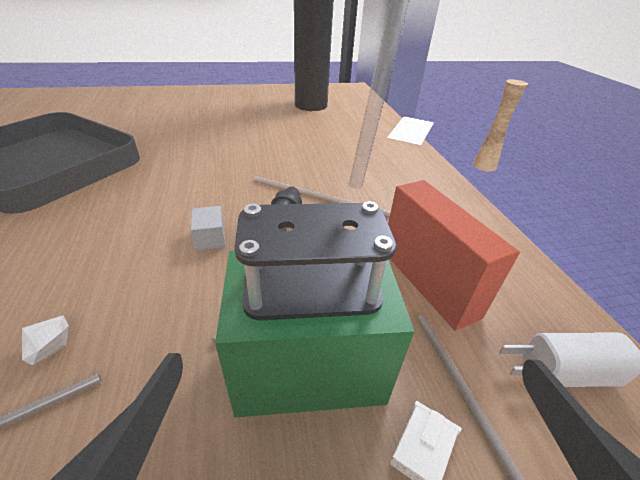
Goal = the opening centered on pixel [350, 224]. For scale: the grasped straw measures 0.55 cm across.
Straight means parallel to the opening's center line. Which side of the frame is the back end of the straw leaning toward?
Right
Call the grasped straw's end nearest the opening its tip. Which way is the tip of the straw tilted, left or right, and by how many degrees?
Left, 6 degrees
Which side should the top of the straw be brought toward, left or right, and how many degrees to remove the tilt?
Left, 6°
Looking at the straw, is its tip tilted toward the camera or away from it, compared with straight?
toward
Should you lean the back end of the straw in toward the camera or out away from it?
toward
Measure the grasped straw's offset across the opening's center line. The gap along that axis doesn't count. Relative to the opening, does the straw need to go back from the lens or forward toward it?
Forward toward the lens, 11 mm.
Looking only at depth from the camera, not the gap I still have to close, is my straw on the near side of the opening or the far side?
It's on the far side.
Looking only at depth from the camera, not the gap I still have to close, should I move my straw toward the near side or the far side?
Toward the near side.
